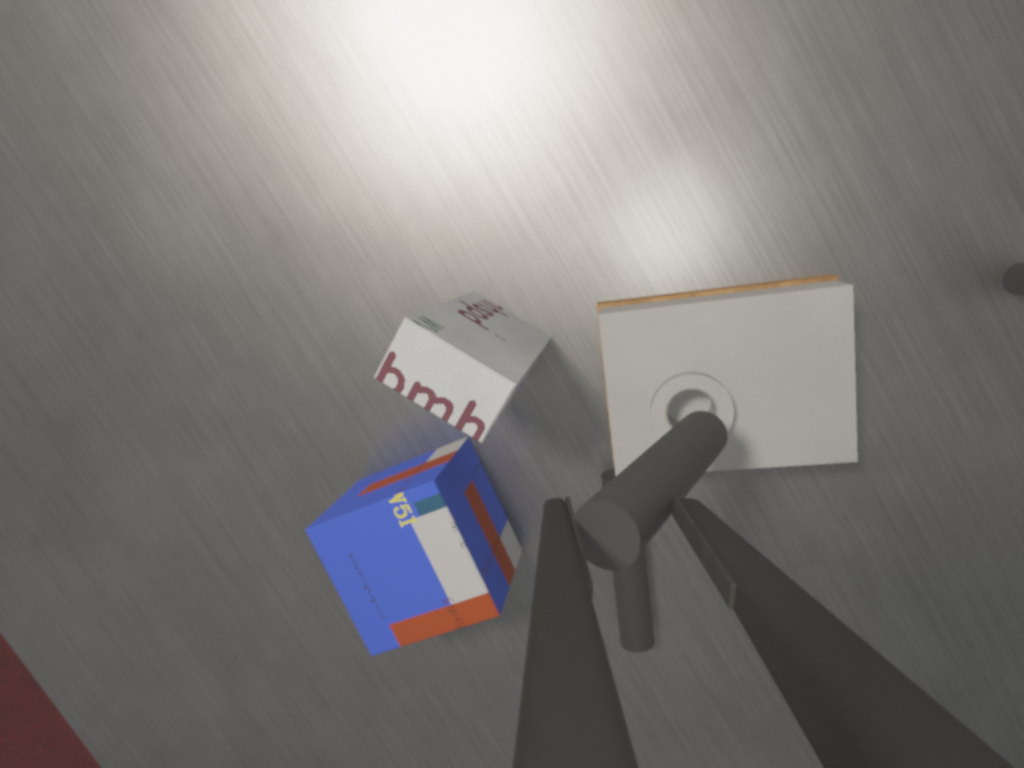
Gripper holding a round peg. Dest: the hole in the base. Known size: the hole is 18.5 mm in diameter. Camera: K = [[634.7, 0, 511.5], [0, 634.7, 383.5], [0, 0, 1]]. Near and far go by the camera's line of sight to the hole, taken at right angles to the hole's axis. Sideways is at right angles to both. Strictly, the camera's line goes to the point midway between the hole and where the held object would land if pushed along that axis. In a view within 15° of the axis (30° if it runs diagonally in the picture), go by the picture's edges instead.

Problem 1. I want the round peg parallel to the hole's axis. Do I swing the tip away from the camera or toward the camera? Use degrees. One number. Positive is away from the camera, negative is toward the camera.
-8
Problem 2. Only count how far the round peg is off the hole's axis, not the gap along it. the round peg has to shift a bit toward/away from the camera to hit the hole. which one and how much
away, 2.1 mm
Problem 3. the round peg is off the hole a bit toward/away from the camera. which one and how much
toward, 2.1 mm
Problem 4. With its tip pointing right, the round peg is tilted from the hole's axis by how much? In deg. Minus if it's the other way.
19
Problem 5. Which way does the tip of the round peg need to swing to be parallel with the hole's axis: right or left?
left
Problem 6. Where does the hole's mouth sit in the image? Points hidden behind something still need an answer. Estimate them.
[691, 413]
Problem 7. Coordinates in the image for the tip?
[702, 434]
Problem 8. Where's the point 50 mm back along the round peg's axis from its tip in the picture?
[655, 483]
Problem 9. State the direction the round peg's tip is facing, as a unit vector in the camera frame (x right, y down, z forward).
[0.50, -0.19, 0.84]
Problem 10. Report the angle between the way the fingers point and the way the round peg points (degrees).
32 degrees
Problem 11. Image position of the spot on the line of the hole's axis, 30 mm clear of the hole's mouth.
[700, 437]
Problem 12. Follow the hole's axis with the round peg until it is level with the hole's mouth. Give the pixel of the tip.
[692, 407]
